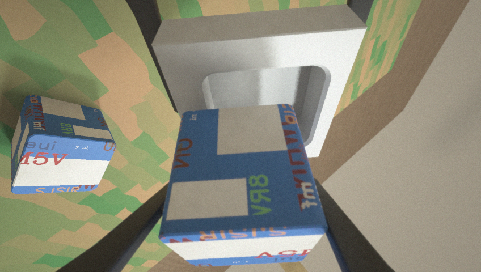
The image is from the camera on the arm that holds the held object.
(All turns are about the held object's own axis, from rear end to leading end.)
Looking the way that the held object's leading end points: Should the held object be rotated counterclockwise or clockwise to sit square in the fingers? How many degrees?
0.0 degrees
